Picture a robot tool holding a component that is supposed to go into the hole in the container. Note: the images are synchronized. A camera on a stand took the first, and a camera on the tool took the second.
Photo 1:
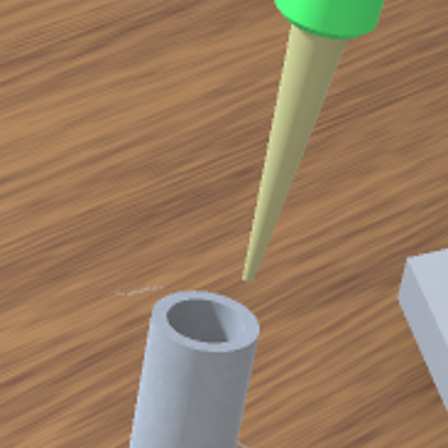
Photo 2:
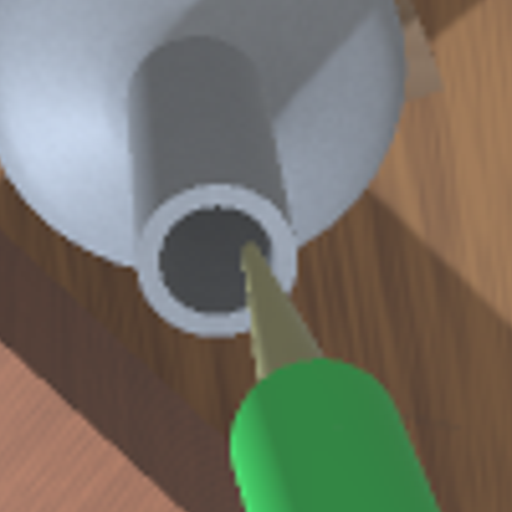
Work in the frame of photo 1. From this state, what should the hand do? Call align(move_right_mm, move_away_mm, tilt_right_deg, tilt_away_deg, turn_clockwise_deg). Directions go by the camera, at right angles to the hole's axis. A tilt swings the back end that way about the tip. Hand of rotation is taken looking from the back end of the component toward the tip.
align(-3.5, -0.8, -4, 0, 0)
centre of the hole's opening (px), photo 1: (205, 320)
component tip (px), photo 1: (248, 279)
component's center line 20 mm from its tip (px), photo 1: (296, 111)
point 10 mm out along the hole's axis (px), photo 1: (220, 239)
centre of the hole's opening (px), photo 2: (216, 260)
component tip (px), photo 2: (250, 251)
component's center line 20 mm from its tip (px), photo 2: (290, 365)
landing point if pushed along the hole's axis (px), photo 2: (245, 220)
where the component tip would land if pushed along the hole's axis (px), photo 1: (239, 323)
